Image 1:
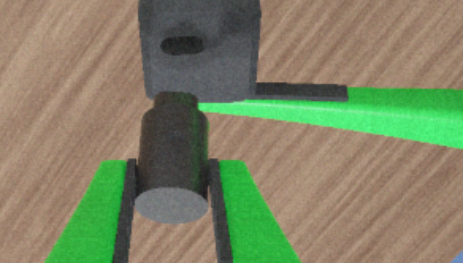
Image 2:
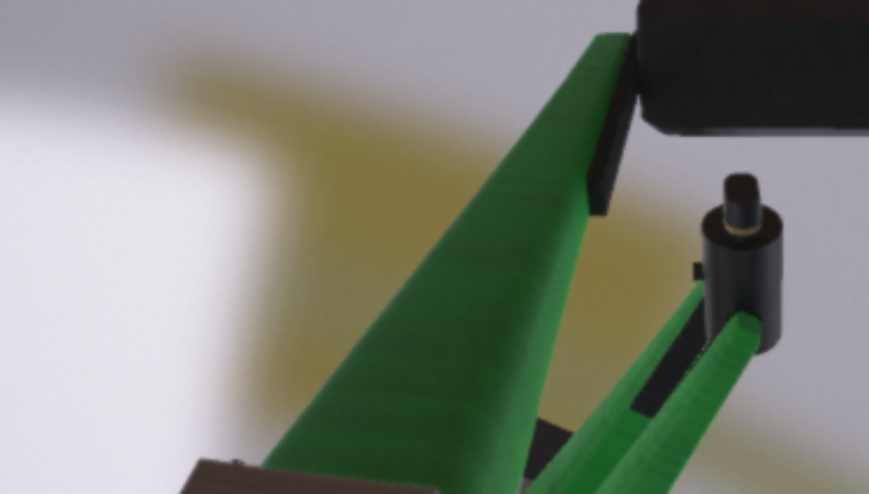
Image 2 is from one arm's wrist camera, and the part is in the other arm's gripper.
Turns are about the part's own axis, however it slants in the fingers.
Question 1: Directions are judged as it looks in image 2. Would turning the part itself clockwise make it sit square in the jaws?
yes
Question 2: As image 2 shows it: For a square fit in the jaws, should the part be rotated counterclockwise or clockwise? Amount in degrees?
4° clockwise
